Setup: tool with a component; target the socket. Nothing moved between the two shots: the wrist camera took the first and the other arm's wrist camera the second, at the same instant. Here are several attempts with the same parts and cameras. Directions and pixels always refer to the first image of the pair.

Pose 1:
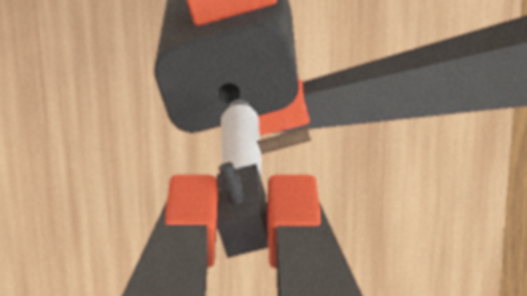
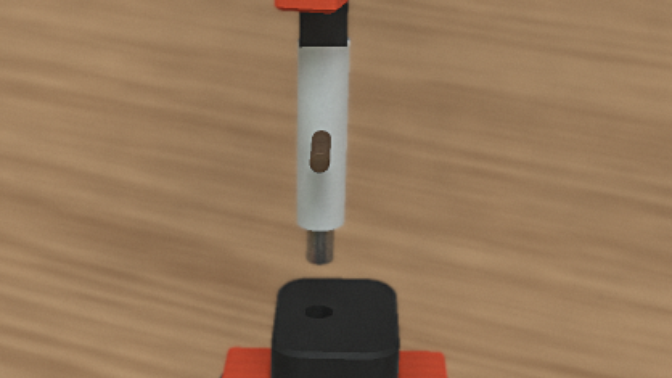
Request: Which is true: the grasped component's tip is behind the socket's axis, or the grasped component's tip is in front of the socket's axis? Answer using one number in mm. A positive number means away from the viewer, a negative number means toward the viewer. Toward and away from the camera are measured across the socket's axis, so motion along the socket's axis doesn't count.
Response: -0.7

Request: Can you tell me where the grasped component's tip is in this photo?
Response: (239, 109)

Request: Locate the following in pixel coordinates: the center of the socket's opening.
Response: (229, 93)

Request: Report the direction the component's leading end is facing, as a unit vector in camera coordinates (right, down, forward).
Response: [0.08, -0.52, 0.85]

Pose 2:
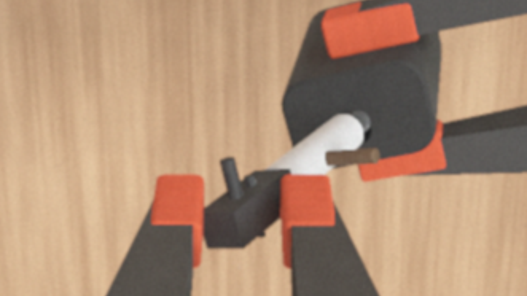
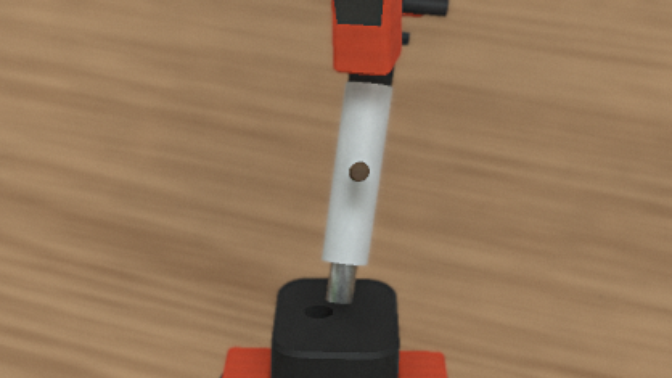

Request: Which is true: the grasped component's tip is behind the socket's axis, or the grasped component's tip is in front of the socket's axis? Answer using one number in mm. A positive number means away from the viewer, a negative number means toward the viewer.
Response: -3.2

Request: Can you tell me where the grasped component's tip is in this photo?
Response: (360, 120)

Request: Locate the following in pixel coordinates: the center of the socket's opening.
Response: (359, 132)

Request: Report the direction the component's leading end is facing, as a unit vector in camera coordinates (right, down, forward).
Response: [0.59, -0.44, 0.68]

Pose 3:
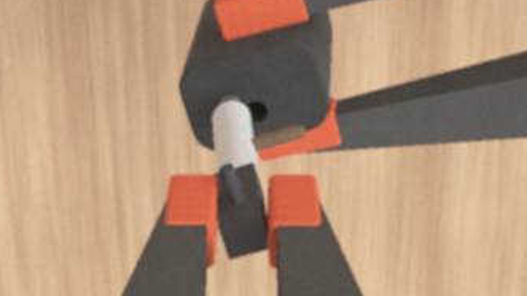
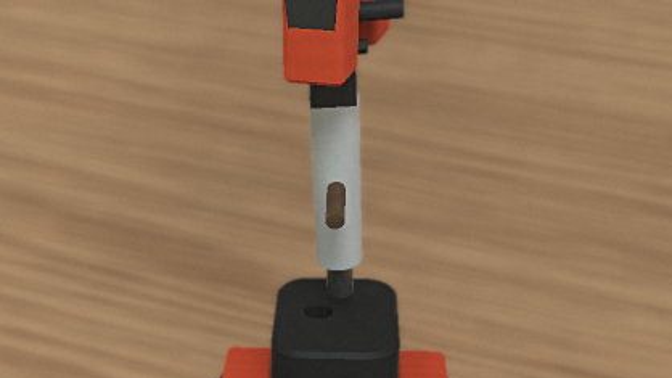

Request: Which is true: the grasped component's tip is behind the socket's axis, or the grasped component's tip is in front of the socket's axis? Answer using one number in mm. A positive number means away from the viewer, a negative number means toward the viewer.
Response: -1.1

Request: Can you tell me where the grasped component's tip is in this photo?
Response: (229, 104)

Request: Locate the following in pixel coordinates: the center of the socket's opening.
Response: (255, 111)

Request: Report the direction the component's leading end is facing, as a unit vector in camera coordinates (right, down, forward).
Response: [0.04, -0.54, 0.84]
